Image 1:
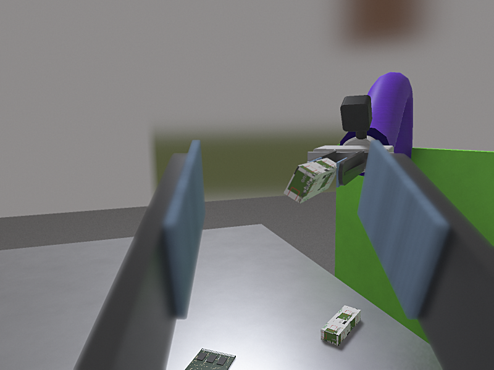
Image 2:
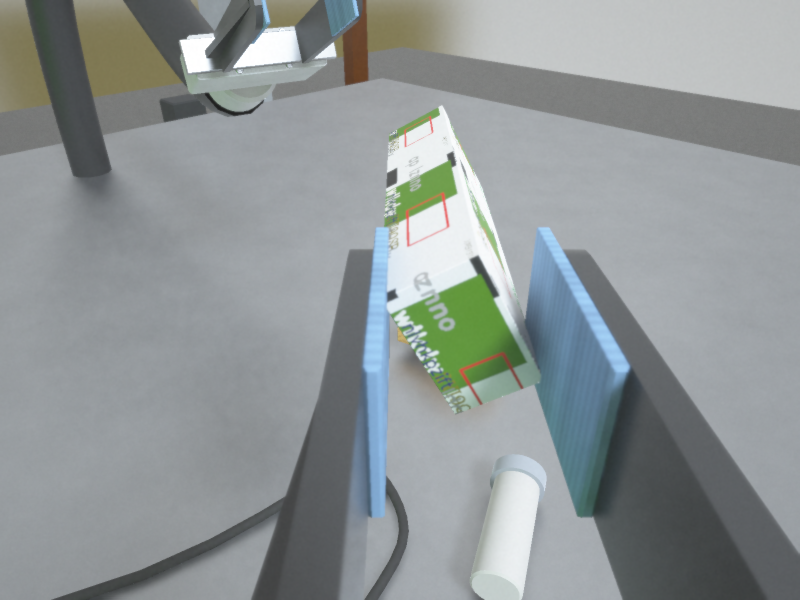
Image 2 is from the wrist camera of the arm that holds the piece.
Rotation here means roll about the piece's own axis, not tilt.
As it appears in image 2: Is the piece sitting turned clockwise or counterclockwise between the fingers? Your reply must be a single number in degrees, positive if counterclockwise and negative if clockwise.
28
